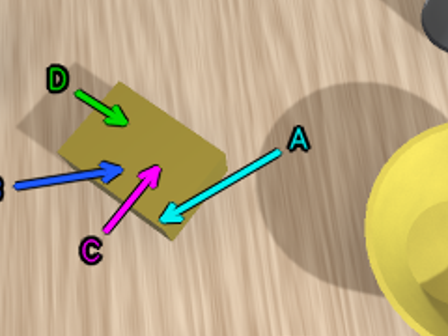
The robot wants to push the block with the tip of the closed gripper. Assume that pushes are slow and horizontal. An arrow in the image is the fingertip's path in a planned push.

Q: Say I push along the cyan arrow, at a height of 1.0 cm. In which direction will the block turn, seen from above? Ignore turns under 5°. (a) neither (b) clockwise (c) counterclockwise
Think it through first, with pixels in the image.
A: The push goes from (277, 152) to (163, 219).
In the image, it goes mostly left.
The center of mass is at (145, 161).
The push's line passes below the center of mass.
Pushing left, below the center of mass, turns it clockwise.
Answer: b
